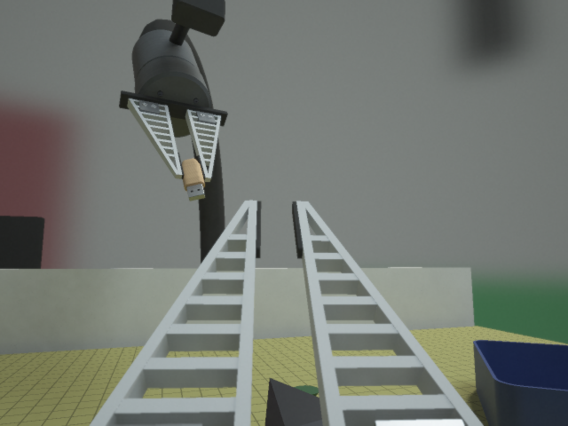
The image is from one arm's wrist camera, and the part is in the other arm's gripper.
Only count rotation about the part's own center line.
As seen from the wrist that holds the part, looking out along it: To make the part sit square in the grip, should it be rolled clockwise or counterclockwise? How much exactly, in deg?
Counterclockwise, 24.7 deg

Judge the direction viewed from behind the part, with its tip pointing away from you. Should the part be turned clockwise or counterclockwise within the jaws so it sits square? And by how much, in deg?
Counterclockwise, 24.7 deg

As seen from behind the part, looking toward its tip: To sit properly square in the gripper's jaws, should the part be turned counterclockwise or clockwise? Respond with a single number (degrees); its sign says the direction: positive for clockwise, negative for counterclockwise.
-24.7

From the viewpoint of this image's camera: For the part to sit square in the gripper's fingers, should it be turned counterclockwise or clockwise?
Clockwise
